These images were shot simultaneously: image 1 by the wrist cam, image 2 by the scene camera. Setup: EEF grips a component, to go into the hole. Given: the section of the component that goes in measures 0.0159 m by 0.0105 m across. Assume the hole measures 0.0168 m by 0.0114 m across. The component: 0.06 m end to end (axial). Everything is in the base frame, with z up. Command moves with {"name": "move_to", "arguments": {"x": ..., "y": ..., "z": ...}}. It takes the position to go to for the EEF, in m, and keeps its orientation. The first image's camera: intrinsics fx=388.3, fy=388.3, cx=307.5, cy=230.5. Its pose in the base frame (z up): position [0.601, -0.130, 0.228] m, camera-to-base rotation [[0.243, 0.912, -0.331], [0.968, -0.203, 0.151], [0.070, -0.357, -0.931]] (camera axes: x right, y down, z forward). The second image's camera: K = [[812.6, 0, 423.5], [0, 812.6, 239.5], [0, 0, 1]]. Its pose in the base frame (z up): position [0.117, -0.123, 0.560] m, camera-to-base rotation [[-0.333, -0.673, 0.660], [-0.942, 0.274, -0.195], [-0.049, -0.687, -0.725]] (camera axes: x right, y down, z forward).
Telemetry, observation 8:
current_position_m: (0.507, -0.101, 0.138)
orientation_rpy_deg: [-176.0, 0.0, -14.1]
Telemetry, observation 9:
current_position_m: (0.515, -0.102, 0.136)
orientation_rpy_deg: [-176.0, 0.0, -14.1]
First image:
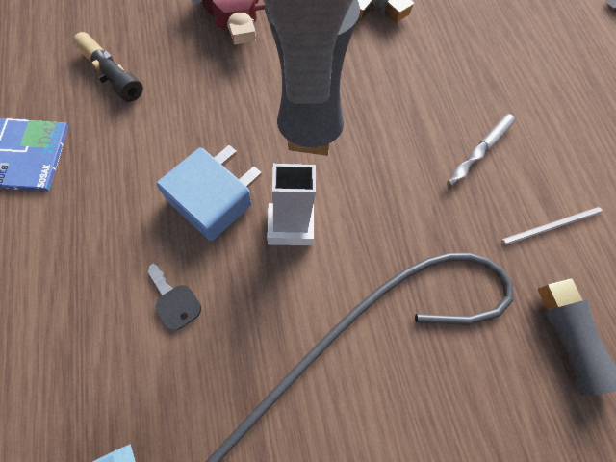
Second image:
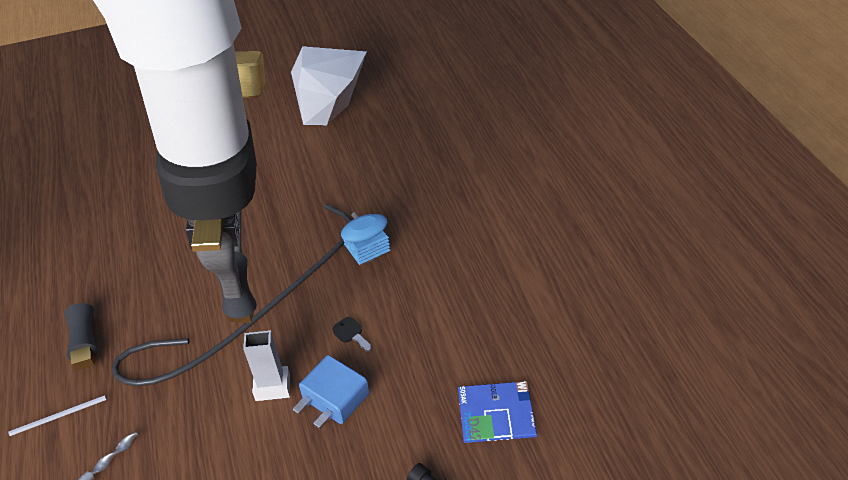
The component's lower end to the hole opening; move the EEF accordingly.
{"name": "move_to", "arguments": {"x": 0.514, "y": -0.107, "z": 0.107}}
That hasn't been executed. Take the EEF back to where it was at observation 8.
{"name": "move_to", "arguments": {"x": 0.507, "y": -0.101, "z": 0.138}}
